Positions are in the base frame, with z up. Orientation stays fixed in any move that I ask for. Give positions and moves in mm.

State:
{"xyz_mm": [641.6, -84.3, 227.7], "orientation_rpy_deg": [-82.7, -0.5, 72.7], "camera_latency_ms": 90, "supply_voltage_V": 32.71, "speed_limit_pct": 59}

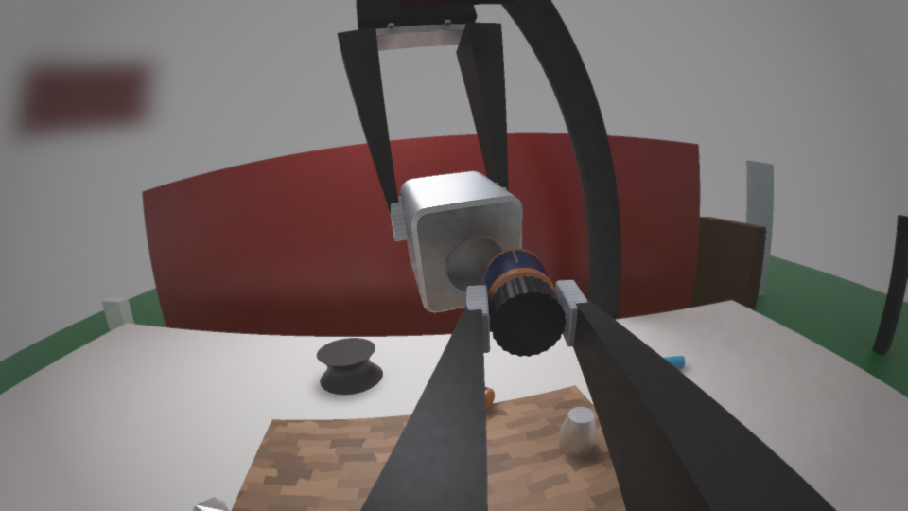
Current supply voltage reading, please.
32.71 V
